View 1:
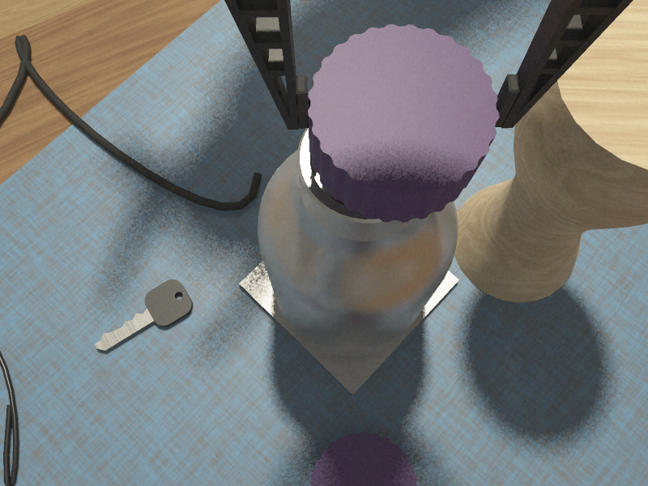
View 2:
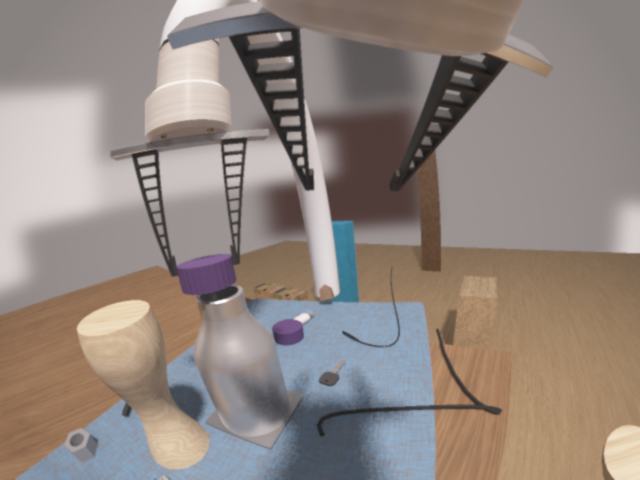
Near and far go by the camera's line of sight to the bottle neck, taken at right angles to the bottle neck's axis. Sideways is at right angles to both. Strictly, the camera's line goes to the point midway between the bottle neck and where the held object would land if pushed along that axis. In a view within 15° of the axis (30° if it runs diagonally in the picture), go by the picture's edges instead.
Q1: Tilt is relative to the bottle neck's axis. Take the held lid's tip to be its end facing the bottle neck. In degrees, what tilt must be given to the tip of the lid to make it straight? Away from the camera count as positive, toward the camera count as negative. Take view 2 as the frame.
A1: +2°
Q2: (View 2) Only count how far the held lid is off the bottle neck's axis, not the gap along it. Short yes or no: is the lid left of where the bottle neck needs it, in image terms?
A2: Yes
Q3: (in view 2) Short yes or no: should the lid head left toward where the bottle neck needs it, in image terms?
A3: No
